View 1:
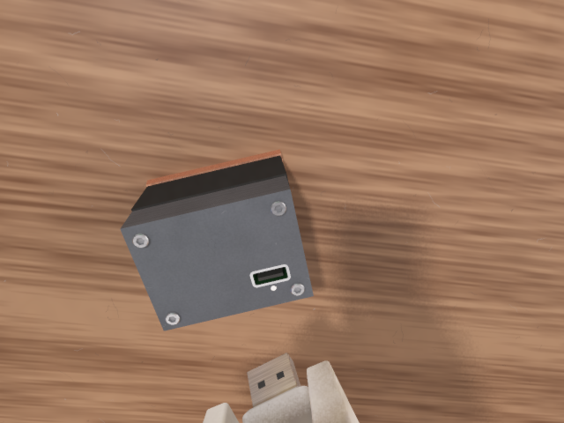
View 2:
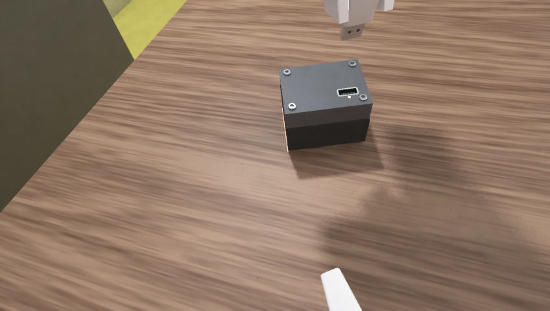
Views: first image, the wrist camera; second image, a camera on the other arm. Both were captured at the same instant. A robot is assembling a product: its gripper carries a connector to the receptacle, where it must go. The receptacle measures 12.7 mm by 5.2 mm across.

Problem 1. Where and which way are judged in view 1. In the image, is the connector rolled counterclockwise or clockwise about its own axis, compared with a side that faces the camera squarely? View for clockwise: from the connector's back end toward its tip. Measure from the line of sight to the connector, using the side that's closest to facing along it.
Counterclockwise
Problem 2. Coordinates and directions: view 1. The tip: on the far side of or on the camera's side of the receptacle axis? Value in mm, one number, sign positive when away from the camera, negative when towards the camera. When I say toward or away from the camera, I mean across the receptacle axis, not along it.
-0.5
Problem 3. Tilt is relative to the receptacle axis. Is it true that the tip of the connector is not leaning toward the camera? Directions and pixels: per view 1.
No
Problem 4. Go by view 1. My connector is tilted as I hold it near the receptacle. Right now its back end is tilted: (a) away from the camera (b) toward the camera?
a
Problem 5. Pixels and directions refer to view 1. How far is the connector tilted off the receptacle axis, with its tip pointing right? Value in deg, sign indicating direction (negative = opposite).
-7.1
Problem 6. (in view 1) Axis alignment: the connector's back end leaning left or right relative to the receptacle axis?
Right
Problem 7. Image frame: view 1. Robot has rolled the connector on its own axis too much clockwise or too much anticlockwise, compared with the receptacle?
anticlockwise
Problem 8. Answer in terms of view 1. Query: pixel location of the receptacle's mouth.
(270, 276)
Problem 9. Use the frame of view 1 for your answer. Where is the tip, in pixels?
(270, 366)
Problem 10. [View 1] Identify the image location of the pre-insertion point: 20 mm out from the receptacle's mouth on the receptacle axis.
(274, 309)
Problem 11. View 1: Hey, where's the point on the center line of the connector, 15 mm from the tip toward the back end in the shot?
(282, 418)
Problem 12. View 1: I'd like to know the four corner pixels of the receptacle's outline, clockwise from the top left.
(252, 274), (285, 266), (288, 277), (255, 285)
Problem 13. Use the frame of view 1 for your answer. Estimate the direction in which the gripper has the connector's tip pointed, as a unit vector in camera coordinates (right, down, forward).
[-0.22, -0.47, 0.85]
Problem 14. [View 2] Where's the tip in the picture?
(349, 36)
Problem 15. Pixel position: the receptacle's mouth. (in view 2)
(347, 91)
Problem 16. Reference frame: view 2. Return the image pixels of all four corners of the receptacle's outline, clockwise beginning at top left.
(337, 90), (356, 87), (357, 93), (339, 95)
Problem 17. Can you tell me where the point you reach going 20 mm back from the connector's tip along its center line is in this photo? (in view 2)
(358, 6)
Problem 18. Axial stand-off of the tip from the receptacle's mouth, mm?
44.8 mm
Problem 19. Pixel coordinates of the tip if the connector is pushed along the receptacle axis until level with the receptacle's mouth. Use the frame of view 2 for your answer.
(343, 91)
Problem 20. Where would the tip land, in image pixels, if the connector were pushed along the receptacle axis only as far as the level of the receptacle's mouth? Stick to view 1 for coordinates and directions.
(262, 275)
